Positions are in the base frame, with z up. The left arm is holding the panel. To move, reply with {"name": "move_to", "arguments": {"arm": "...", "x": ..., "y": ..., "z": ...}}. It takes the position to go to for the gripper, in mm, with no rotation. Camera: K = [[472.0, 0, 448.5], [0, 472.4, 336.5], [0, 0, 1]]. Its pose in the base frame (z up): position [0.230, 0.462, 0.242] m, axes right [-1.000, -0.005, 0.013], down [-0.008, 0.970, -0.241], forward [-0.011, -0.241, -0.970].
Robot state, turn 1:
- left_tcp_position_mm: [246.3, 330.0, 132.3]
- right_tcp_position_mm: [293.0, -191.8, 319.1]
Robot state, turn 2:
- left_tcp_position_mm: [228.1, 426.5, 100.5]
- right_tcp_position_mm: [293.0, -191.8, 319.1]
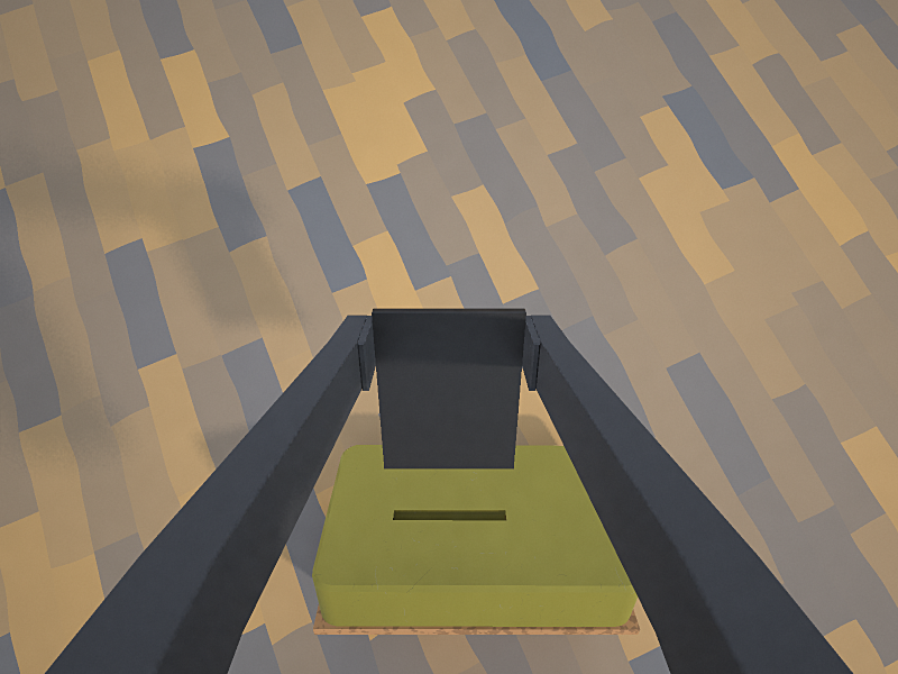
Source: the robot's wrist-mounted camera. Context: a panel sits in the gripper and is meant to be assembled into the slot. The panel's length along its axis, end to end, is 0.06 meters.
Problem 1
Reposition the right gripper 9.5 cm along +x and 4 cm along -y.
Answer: {"name": "move_to", "arguments": {"arm": "right", "x": 388.0, "y": -231.8, "z": 319.1}}
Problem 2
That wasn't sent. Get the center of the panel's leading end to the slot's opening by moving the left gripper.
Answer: {"name": "move_to", "arguments": {"arm": "left", "x": 227.2, "y": 447.0, "z": 63.0}}
